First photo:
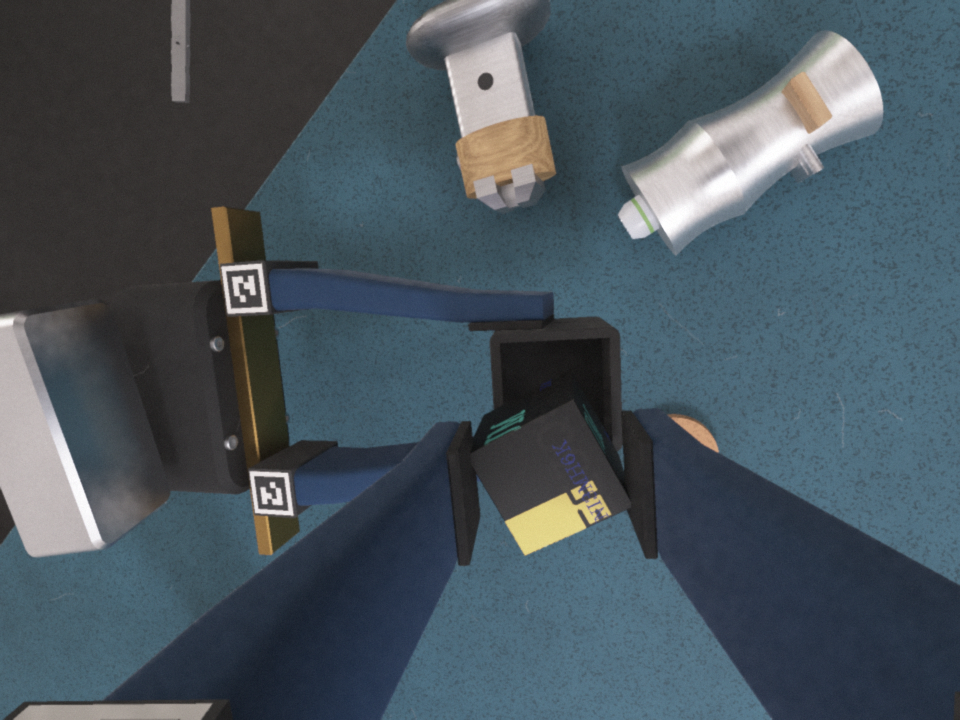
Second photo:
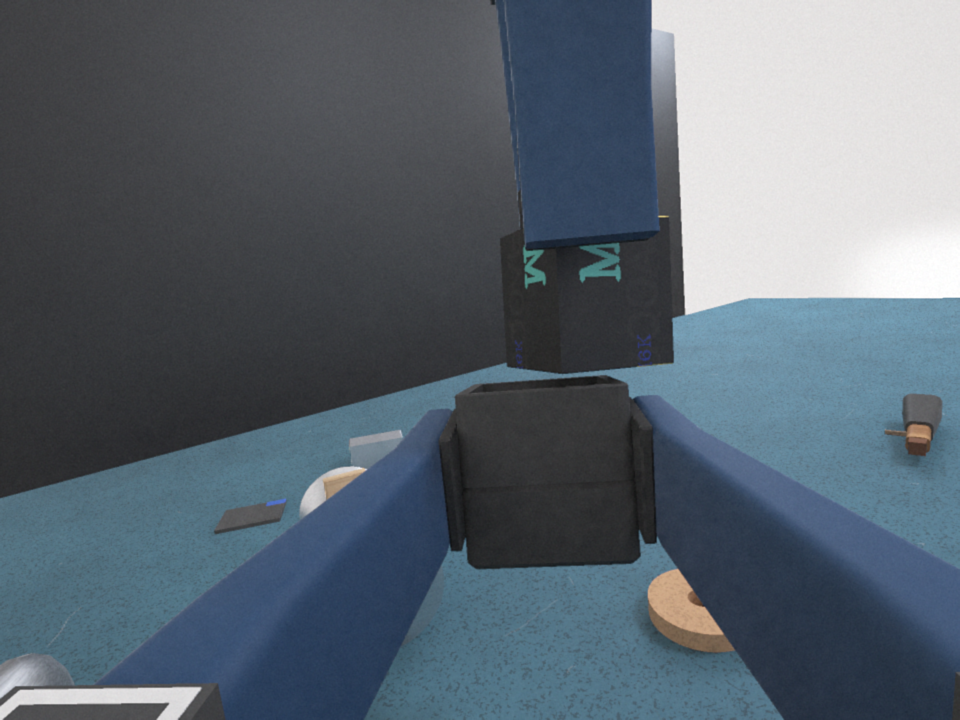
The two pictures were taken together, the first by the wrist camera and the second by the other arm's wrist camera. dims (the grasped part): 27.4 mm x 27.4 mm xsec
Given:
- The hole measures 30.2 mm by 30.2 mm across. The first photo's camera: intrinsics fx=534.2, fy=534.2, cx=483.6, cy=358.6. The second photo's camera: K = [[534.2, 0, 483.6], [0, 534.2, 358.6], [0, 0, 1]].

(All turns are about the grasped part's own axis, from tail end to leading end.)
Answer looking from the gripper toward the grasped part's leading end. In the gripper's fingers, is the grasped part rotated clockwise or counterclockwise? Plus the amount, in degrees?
Counterclockwise, 25 deg
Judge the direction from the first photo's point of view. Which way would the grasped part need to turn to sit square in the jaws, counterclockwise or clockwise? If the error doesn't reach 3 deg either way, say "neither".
Clockwise
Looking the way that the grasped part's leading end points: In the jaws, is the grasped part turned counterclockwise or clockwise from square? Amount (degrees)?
Counterclockwise, 25 deg
